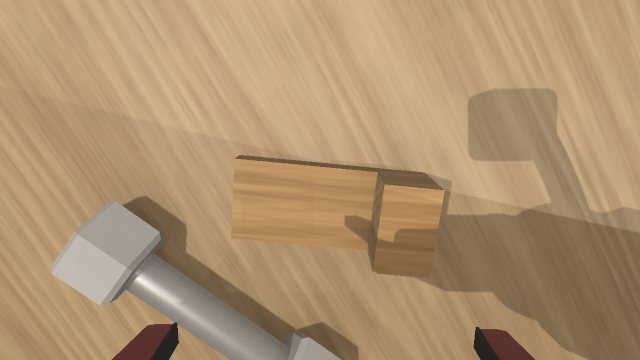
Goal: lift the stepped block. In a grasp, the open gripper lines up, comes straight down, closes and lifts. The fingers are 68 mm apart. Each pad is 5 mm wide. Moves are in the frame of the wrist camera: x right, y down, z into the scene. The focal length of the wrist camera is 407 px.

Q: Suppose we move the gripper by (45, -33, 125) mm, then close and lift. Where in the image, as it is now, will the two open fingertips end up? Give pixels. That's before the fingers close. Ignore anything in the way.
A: (342, 183) and (469, 184)

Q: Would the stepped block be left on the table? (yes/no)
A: no

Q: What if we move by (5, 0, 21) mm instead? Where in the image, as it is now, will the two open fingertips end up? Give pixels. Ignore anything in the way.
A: (222, 304) and (465, 308)

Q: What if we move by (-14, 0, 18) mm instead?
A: (150, 307) and (397, 311)

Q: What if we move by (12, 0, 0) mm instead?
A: (232, 332) and (528, 337)
